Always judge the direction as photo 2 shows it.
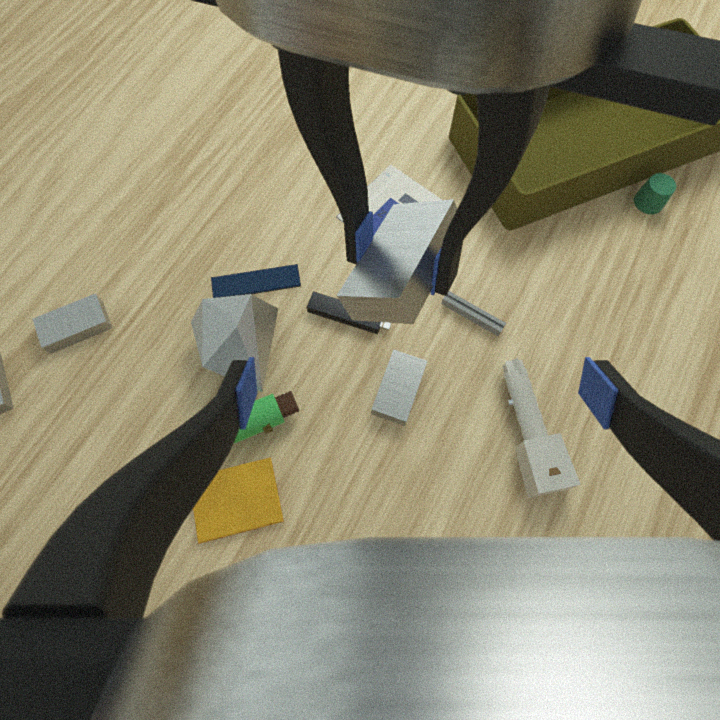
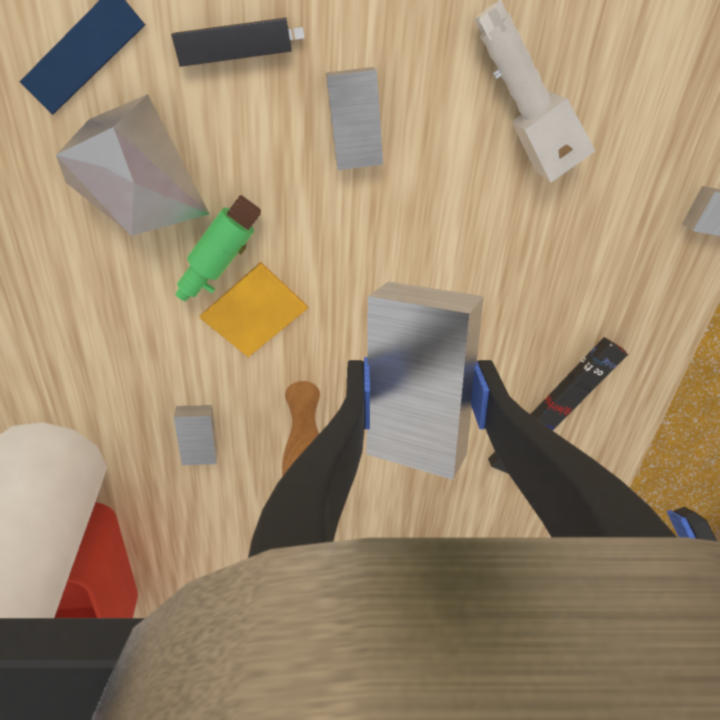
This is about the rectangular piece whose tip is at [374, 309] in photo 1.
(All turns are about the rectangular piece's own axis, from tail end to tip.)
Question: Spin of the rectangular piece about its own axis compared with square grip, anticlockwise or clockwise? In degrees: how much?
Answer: clockwise, 26 deg
